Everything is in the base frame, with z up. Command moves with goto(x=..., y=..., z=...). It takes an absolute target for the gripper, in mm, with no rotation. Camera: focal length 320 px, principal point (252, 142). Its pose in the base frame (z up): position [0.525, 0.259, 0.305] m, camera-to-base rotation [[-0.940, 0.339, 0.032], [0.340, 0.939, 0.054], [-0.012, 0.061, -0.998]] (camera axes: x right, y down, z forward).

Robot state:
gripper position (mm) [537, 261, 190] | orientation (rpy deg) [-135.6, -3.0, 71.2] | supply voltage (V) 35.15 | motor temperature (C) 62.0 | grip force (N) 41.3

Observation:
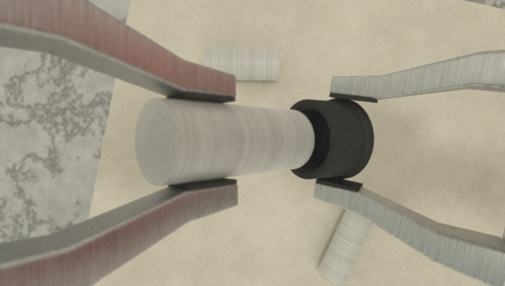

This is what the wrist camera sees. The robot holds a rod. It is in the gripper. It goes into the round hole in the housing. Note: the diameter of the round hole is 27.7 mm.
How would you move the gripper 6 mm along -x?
goto(x=531, y=261, z=190)
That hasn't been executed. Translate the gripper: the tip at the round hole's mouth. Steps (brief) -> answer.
Now at [537, 261, 190]
Move by [-7, 2, -1]
x: 537 - 7 = 530
y: 261 + 2 = 263
z: 190 - 1 = 189
Answer: goto(x=530, y=263, z=189)
